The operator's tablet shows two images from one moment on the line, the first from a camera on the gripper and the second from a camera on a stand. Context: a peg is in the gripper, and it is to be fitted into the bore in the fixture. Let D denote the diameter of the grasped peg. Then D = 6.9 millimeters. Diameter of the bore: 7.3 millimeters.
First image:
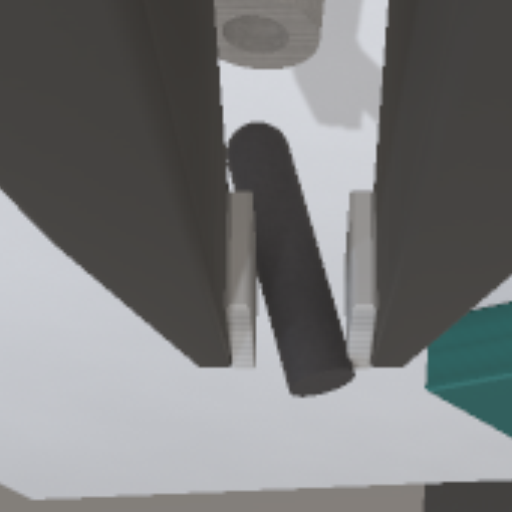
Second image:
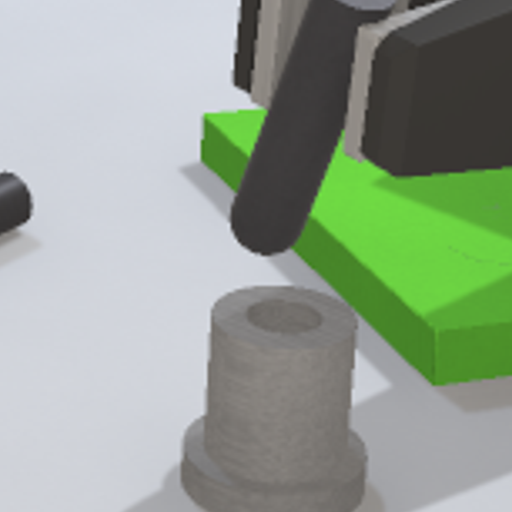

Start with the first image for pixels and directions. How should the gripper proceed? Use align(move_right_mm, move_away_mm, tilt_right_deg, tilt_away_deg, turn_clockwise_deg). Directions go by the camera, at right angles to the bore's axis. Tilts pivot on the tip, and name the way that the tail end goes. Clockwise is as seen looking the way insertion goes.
align(-0.8, -4.6, -20, 1, 0)
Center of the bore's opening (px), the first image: (255,34)
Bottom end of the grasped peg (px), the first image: (250,127)
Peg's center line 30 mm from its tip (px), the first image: (321,380)
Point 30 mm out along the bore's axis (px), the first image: (221,287)
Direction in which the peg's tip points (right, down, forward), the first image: [-0.25, -0.90, 0.37]
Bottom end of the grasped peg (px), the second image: (256,245)
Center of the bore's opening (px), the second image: (284,316)
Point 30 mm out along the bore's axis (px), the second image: (305,19)
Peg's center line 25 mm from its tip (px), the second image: (339,34)
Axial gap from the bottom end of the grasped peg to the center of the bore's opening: 8.8 mm
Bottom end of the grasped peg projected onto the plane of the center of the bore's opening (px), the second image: (251,330)
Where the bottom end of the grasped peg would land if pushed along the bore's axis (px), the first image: (259,58)
